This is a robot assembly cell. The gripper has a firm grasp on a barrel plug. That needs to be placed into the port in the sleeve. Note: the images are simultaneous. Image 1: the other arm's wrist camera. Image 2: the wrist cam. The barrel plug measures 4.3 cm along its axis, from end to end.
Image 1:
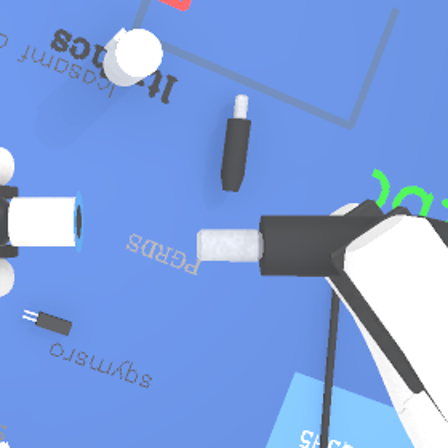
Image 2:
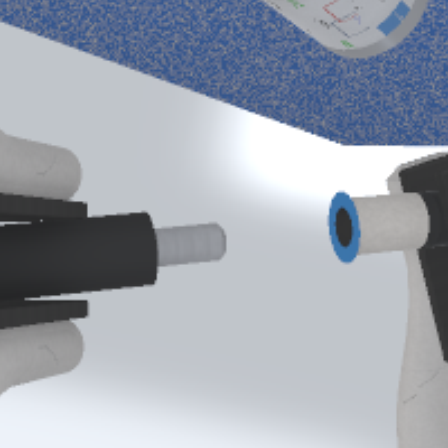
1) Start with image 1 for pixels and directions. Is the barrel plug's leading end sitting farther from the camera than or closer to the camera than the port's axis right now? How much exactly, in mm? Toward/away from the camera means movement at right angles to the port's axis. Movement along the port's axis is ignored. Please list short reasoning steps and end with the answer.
Image 1: tip at (196, 245), port at (78, 221)
Image 2: tip at (222, 241), port at (343, 227)
Let g be the gap along the axis, d the offset away from image 1's camera, and s the offset downward in image 1
s ≈ 4.1 mm
In image 1 it looks 20.7 mm out along the axis: 0.99 g + 0.16 d = 20.7
In image 2 it looks 0.2 mm across the axis (down is positive): -0.99 d + 0.13 s = 0.2
Solving: g = 20.9 mm, d = 0.3 mm
So: 0.3 mm farther
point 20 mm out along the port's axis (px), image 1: (191, 221)
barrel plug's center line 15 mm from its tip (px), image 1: (285, 245)
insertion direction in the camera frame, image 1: [-0.98, 0.00, 0.18]
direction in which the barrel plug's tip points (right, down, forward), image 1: [-0.98, 0.00, 0.18]
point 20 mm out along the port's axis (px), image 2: (220, 239)
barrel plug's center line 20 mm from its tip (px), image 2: (86, 254)
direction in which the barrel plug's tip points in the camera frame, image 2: [0.97, -0.10, 0.23]
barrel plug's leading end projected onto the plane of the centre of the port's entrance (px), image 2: (355, 227)
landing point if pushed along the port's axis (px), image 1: (78, 244)
